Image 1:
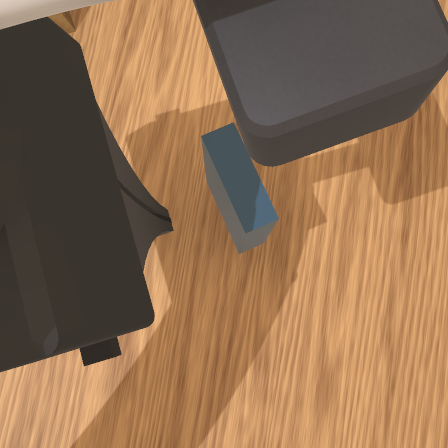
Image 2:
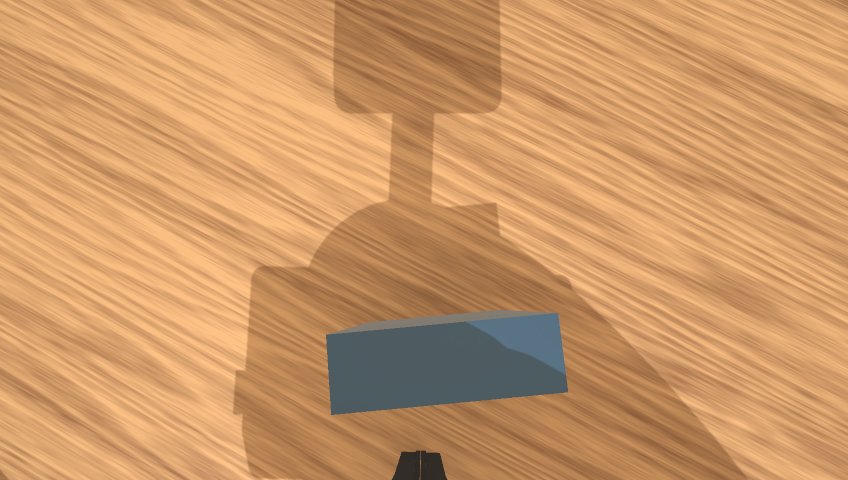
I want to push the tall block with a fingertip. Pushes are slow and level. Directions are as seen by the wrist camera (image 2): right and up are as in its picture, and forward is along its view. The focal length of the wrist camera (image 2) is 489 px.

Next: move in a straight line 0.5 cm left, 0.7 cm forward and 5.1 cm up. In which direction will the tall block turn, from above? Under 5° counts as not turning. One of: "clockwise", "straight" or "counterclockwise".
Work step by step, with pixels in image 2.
The push goes from [420, 470] to [404, 305].
In image 2, it goes mostly up.
The center of mass is at [440, 346]. Projected to the push's height, it's at [437, 338].
The push's line passes left of the center of mass.
Pushing up, left of the center of mass, turns it clockwise.
Answer: clockwise
